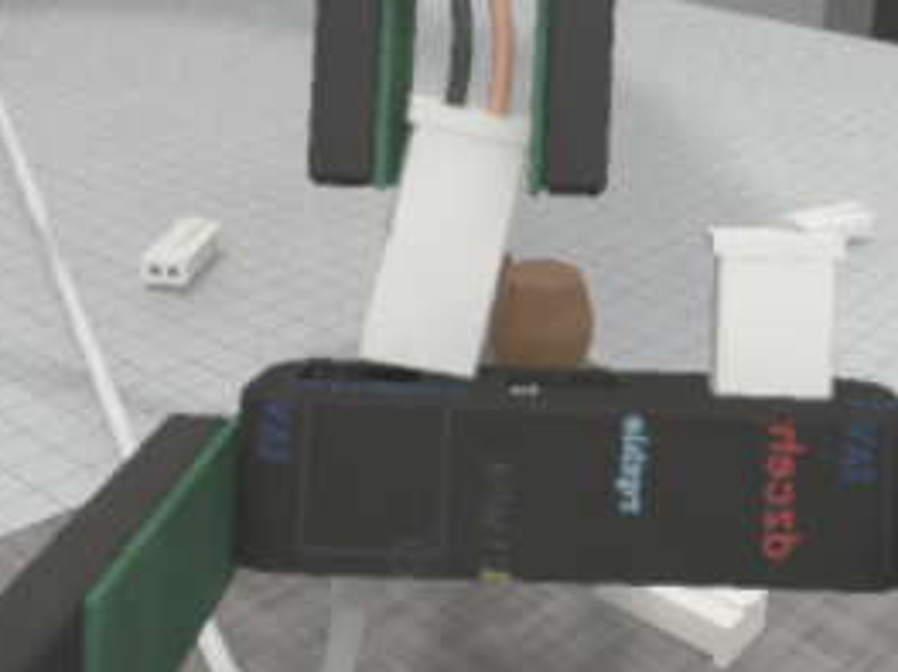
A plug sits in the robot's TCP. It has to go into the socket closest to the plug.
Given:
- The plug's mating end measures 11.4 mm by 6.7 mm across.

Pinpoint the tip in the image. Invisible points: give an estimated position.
(415, 360)
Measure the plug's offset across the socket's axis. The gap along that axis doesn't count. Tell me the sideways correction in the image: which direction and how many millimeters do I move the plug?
Left, 4.9 mm
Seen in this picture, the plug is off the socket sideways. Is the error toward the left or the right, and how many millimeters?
Toward the right, 4.9 mm
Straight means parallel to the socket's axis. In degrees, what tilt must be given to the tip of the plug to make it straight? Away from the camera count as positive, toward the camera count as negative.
-5.4°
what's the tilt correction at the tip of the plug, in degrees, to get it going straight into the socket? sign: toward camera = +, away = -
+5.4°
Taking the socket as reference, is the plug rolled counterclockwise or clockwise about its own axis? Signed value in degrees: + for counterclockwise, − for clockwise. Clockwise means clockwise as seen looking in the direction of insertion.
11.5
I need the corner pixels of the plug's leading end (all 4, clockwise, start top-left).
(357, 340), (468, 360), (474, 380), (358, 360)
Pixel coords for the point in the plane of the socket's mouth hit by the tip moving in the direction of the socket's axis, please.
(414, 373)
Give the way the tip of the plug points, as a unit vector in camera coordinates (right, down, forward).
[-0.23, 0.97, 0.01]
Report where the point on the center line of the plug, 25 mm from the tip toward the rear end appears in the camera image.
(474, 115)
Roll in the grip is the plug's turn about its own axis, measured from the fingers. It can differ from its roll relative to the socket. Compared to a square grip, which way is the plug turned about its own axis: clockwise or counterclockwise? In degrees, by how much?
counterclockwise, 11.1°
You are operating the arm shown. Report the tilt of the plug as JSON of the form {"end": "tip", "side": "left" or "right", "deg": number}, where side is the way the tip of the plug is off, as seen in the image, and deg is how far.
{"end": "tip", "side": "left", "deg": 10.3}
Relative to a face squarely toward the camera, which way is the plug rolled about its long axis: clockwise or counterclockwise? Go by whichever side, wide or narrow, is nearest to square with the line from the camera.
counterclockwise
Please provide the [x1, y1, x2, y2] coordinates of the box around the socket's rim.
[295, 364, 428, 382]
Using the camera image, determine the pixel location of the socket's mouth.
(364, 373)
